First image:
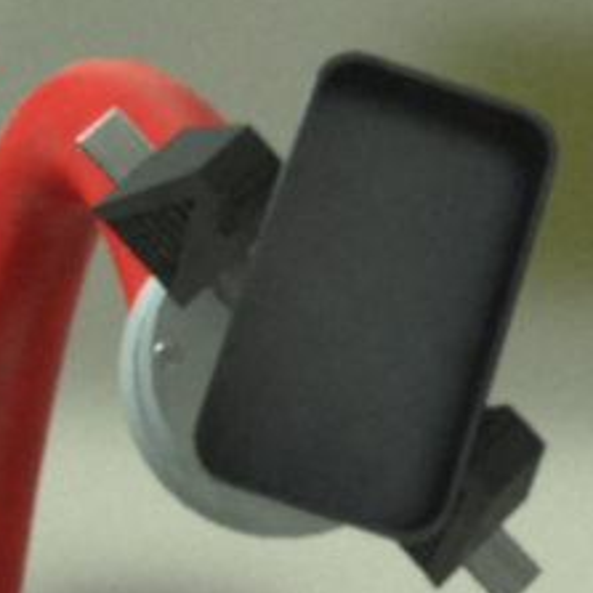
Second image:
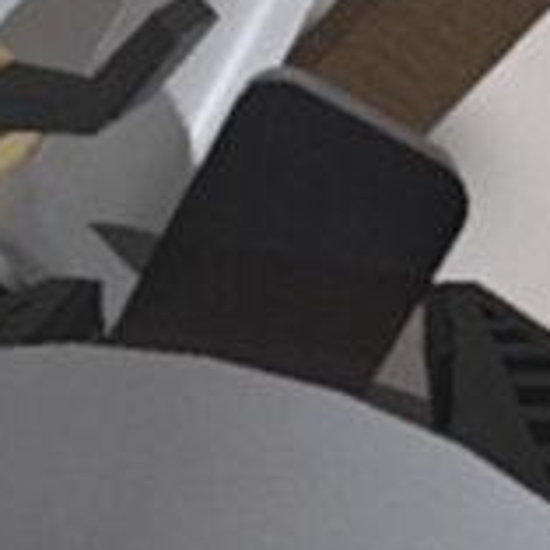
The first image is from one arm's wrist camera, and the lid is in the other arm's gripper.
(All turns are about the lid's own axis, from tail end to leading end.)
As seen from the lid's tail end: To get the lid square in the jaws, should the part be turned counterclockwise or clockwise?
counterclockwise

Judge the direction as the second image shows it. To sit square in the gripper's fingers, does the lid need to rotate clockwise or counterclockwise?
counterclockwise

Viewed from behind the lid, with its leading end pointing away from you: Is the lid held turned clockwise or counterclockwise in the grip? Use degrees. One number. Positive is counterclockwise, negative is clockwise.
-28.7

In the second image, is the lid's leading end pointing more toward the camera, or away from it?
away
